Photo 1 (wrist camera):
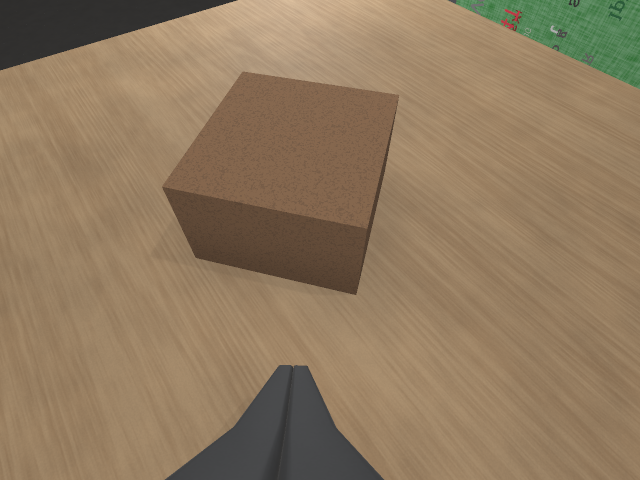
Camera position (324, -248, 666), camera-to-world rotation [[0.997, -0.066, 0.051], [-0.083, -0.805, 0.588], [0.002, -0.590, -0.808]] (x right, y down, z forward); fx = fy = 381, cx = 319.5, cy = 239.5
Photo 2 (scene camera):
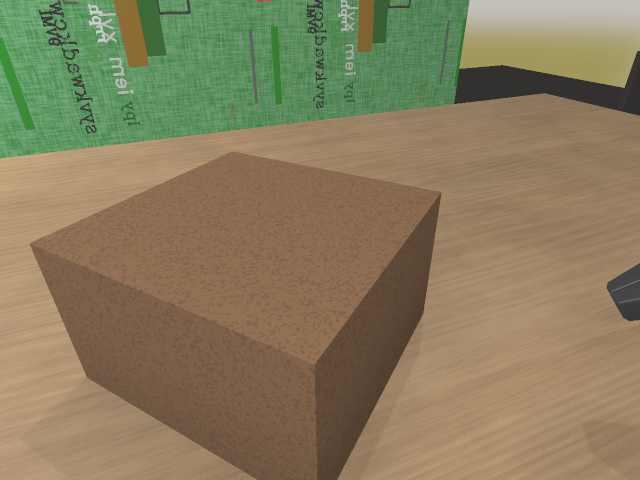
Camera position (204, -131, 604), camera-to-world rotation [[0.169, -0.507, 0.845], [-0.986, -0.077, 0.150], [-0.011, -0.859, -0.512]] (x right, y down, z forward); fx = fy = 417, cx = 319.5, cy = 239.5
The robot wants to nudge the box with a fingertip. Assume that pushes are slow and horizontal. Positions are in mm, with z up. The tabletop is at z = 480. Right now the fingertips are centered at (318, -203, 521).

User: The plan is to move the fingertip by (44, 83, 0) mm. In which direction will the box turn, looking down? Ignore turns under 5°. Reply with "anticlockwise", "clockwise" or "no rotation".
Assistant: anticlockwise
